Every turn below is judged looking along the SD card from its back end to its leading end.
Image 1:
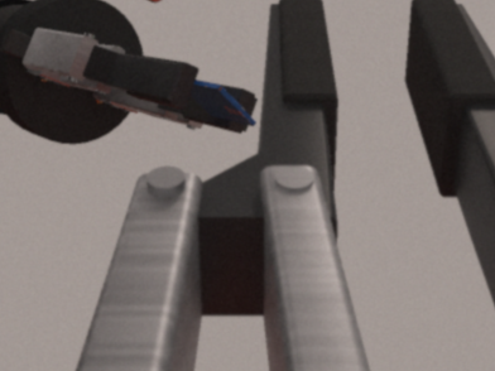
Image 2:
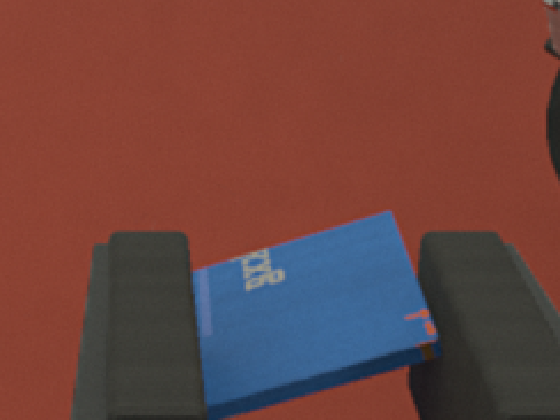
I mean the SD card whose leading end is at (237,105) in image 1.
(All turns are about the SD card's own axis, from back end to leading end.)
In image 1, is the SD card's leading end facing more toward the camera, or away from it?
toward
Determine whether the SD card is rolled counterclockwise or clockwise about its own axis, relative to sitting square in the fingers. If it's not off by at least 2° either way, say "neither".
counterclockwise
